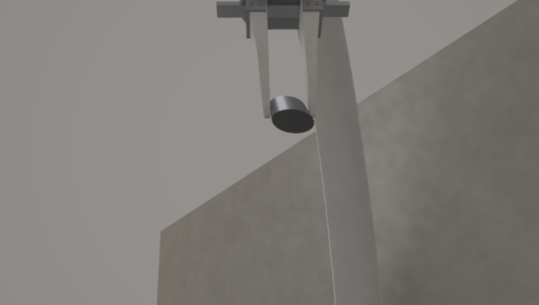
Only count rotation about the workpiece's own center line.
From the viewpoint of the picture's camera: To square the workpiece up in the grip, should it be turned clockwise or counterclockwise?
counterclockwise
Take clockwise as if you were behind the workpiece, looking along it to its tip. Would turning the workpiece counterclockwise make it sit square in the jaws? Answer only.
no
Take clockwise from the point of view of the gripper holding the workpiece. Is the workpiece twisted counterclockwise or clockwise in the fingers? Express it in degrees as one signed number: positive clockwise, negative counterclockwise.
-8
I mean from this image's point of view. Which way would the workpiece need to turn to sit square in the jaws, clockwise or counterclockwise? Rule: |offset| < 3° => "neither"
counterclockwise
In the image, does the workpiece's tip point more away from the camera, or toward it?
toward
